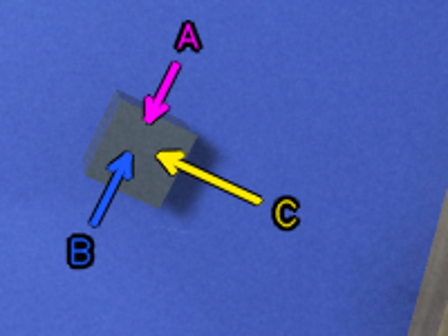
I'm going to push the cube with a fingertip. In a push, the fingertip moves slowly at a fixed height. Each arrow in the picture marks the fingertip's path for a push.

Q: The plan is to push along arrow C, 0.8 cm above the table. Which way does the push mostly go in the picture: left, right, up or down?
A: left

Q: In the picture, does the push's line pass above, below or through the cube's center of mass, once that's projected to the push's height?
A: Through it

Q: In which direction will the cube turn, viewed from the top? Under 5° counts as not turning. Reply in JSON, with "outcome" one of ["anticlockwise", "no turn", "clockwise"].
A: {"outcome": "no turn"}
